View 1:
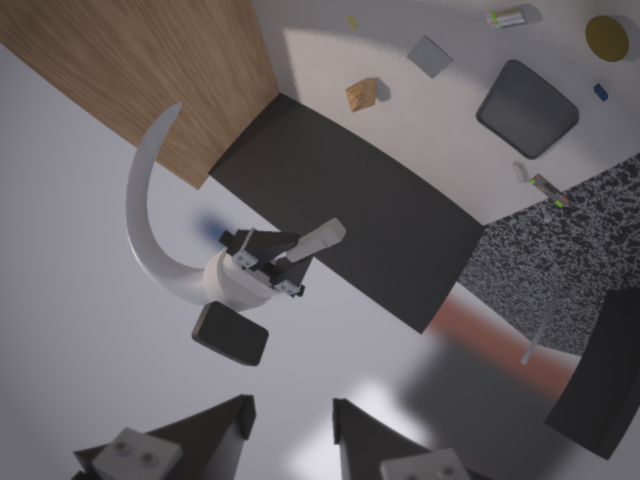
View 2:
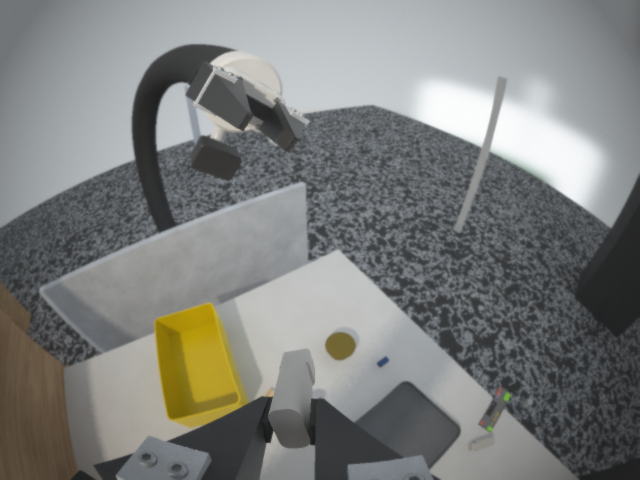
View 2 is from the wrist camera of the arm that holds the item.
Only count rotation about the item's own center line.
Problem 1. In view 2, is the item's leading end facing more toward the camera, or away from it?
away
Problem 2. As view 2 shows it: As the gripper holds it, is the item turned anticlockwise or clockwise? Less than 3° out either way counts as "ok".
anticlockwise
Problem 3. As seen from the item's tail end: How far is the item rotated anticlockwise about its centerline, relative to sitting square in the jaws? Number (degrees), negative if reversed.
+13
